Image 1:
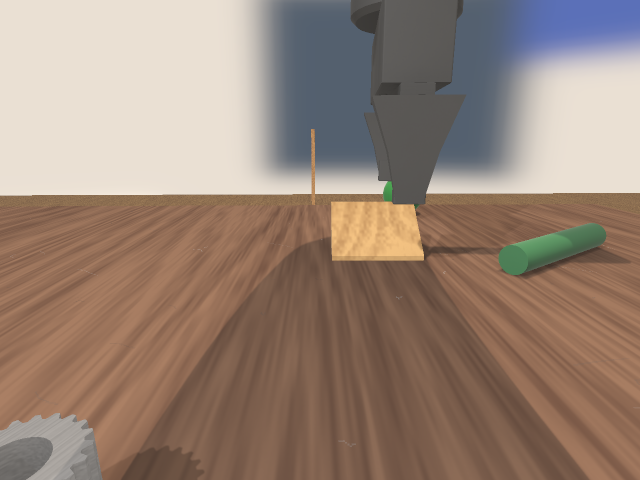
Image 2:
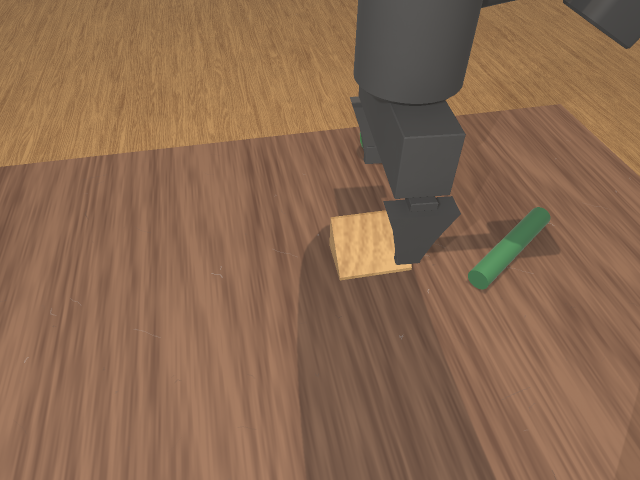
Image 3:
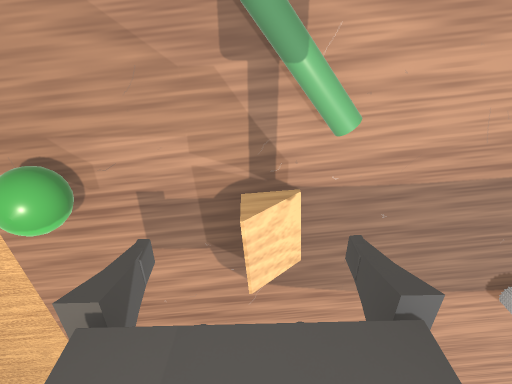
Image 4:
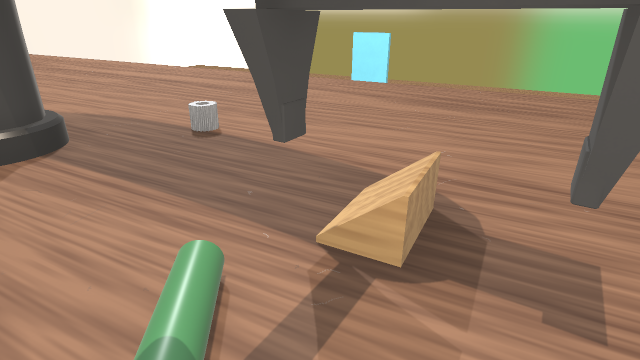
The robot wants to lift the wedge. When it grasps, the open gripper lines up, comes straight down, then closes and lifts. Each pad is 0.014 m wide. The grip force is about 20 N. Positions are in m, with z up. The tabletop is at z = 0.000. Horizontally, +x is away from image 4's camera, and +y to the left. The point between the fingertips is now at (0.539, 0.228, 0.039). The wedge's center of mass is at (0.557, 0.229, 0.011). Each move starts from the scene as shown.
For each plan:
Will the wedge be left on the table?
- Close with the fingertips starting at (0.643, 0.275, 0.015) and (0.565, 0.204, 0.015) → Yes.
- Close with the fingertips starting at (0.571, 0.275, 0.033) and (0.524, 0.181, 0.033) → Yes.
